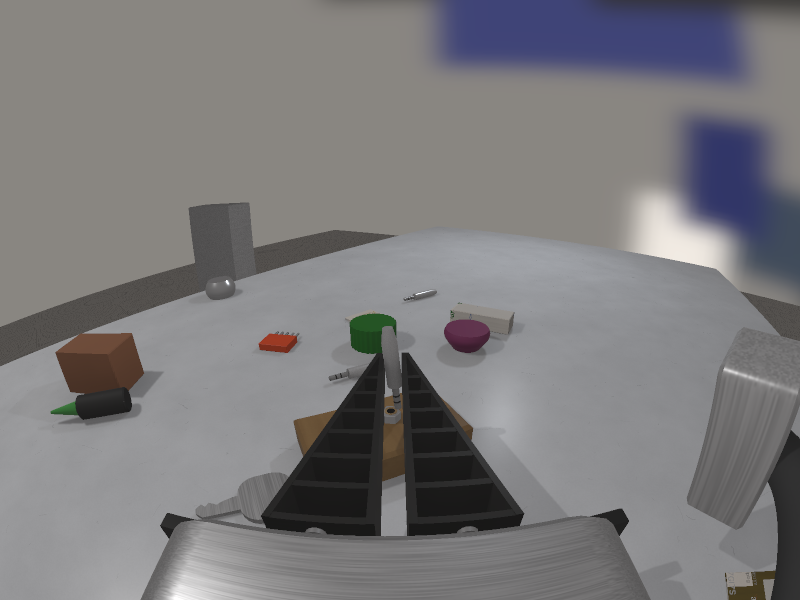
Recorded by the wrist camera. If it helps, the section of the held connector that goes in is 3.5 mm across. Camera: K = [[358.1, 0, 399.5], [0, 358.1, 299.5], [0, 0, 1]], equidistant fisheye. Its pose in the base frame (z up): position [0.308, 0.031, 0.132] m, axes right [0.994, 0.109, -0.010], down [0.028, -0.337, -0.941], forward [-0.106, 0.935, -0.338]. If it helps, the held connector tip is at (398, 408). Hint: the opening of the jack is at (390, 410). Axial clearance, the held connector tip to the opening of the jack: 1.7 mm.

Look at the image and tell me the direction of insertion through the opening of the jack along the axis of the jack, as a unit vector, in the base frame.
[0.00, 0.00, -1.00]
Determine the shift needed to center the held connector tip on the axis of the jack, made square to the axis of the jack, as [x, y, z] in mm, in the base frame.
[-3.6, -0.4, 0.0]
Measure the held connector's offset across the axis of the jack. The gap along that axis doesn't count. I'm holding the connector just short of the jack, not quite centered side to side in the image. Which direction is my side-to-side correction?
Leftward.
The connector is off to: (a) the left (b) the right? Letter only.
b
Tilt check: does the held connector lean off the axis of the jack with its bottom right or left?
right
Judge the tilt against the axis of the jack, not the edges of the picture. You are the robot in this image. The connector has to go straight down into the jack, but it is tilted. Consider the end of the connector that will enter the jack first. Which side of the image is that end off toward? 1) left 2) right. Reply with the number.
2
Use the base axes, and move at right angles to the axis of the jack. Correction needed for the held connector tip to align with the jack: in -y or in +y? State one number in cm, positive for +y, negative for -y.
0.0
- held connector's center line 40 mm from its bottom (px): (388, 336)
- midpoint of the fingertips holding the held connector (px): (393, 366)
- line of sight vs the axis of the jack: 53 degrees
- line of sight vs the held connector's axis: 54 degrees
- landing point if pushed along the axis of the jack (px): (398, 410)
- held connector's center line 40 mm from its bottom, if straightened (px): (397, 336)
